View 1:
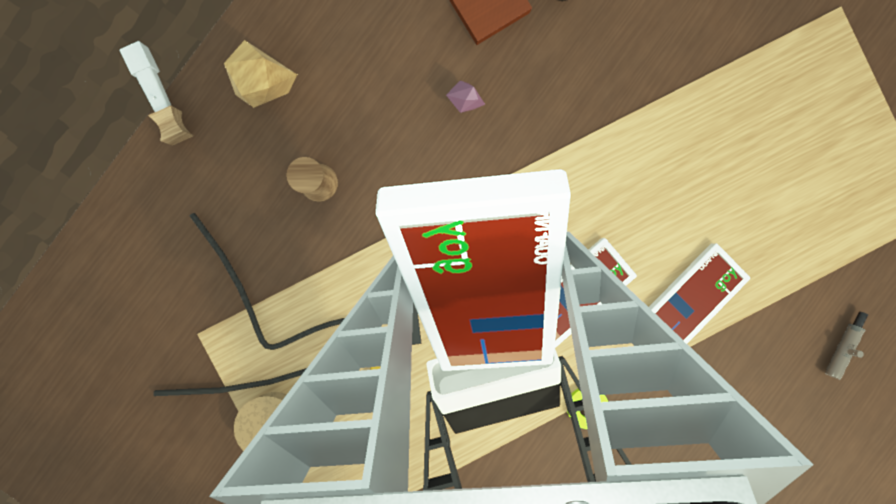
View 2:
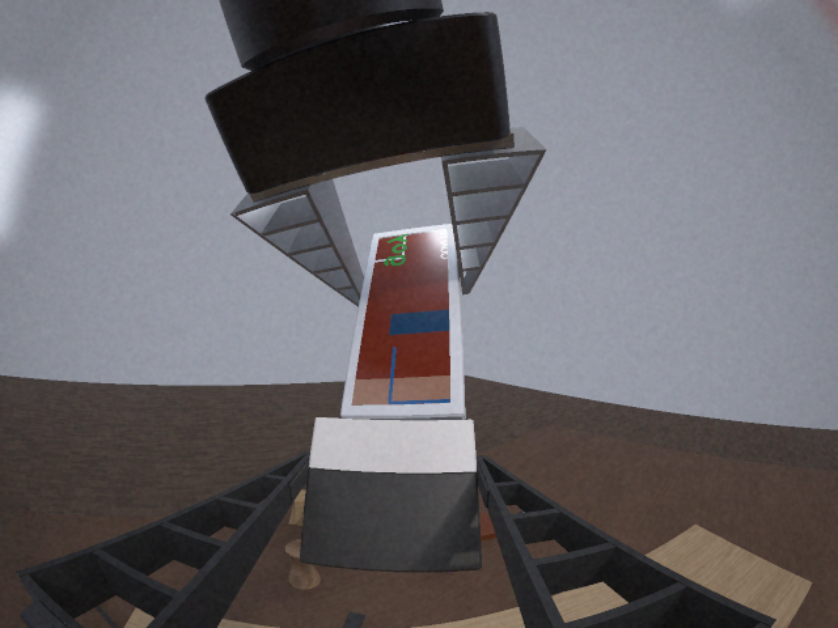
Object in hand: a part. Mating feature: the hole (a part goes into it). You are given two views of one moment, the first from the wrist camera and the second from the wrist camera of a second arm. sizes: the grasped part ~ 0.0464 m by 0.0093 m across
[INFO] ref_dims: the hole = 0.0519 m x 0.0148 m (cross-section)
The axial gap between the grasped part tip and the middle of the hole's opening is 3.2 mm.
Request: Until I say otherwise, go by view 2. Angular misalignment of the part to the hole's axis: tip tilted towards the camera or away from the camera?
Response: Away

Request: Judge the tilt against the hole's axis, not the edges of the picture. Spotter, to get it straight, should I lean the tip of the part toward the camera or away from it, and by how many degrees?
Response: Toward the camera, 3°

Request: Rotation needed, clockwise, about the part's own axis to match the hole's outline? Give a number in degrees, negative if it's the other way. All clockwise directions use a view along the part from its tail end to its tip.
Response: -11

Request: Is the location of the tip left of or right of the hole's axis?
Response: Right

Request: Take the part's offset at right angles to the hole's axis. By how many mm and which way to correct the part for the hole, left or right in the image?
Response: 2.5 mm left

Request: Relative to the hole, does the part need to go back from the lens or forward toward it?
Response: Forward toward the lens, 0.7 mm.

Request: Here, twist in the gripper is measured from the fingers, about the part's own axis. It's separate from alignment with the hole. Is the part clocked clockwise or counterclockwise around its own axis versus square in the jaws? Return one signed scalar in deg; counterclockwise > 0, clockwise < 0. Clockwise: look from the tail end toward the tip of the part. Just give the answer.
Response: 0

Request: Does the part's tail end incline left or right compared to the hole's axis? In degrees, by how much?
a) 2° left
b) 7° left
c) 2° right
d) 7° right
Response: c

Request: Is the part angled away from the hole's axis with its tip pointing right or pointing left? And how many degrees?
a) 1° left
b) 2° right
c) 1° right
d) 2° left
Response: d
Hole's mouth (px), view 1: x=491, y=364
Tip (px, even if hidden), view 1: x=495, y=357
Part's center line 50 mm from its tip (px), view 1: x=487, y=300
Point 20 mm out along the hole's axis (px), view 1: x=486, y=343
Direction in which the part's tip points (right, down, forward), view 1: [0.13, 0.56, 0.82]
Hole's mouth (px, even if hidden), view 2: x=394, y=428
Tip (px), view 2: x=401, y=421
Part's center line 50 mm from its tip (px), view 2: x=408, y=313
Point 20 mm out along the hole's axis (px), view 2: x=396, y=380
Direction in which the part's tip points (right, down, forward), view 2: [-0.04, 0.80, -0.60]
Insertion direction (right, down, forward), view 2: [0.00, 0.77, -0.64]
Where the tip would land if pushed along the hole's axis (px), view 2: x=401, y=429
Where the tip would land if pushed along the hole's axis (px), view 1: x=496, y=360
